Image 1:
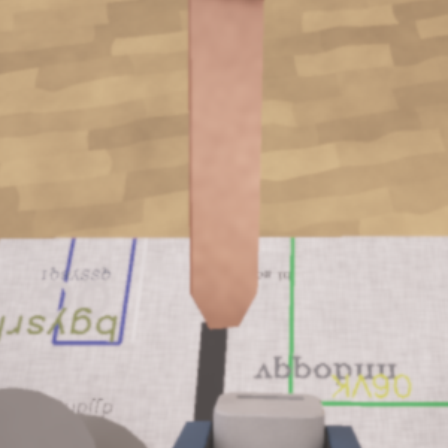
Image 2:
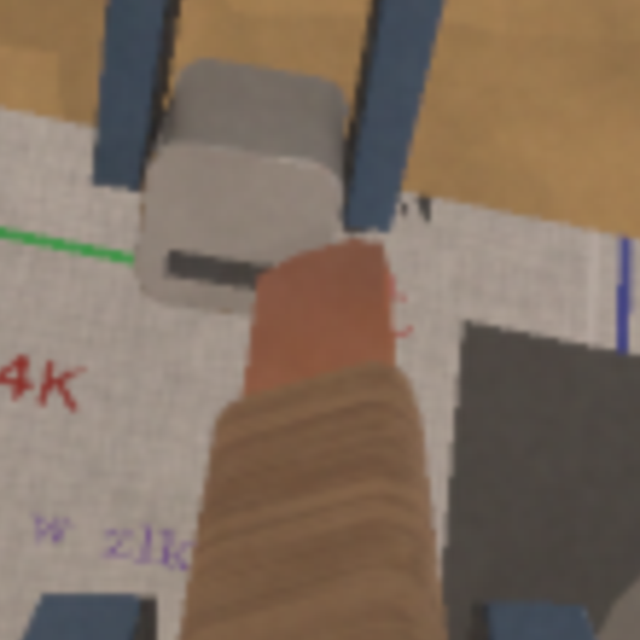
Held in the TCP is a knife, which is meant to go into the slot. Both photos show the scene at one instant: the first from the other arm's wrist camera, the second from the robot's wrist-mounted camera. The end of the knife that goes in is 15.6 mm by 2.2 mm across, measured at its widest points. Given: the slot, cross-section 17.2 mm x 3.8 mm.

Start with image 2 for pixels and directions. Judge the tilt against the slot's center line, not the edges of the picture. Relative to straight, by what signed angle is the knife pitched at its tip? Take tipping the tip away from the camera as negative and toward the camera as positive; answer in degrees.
-5.6°
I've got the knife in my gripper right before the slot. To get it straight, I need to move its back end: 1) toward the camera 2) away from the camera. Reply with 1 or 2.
2
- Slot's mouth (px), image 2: [230, 272]
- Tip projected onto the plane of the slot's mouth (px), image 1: [222, 407]
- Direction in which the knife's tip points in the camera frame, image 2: [-0.03, -0.26, 0.97]
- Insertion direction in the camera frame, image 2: [-0.01, -0.35, 0.94]
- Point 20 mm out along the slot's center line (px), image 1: [272, 319]
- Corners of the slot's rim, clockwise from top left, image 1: [236, 394], [303, 396], [304, 400], [235, 398]
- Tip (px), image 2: [323, 251]
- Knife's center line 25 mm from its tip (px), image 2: [321, 303]
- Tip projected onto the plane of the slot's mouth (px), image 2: [327, 203]
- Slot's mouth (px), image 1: [270, 397]
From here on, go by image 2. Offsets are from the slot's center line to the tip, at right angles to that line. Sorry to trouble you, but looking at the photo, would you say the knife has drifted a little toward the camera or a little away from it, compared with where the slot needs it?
toward
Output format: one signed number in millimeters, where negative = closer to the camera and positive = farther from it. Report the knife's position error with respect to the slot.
-11.5
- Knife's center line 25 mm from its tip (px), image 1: [224, 216]
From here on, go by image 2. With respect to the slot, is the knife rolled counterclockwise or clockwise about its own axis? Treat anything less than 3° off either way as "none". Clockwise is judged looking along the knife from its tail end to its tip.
Counterclockwise
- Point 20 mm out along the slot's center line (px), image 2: [220, 327]
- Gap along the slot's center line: 18.9 mm
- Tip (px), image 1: [224, 327]
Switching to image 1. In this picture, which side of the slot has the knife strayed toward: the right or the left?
It has strayed toward the left.
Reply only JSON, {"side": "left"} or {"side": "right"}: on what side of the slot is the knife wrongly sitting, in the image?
{"side": "left"}
